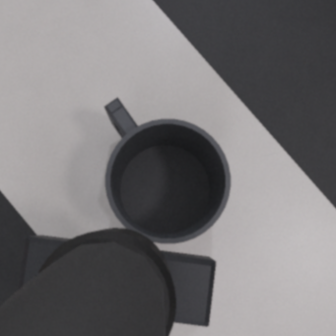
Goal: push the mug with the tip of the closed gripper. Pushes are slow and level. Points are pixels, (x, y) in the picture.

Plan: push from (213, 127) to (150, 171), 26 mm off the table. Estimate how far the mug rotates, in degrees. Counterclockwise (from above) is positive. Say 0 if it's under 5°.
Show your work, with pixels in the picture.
In the picture, it goes mostly left.
The center of mass is at (161, 180).
The push's line passes above the center of mass.
Pushing left, above the center of mass, turns it counterclockwise.
Answer: 40
